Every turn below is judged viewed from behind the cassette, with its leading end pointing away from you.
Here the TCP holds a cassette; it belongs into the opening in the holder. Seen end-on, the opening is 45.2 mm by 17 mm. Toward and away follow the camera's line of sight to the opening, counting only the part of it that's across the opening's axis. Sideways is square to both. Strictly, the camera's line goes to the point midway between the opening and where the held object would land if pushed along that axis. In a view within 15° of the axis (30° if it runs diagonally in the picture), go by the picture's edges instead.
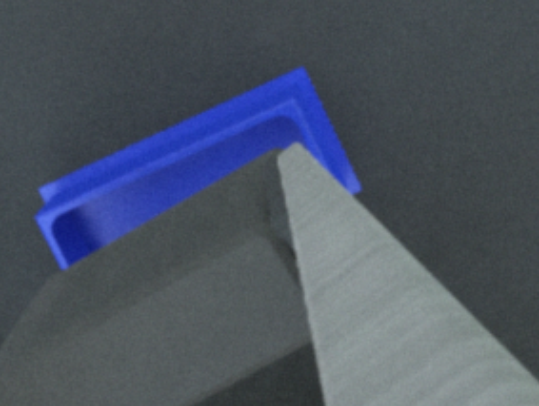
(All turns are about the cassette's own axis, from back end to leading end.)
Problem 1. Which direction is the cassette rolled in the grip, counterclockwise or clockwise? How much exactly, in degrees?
8° clockwise
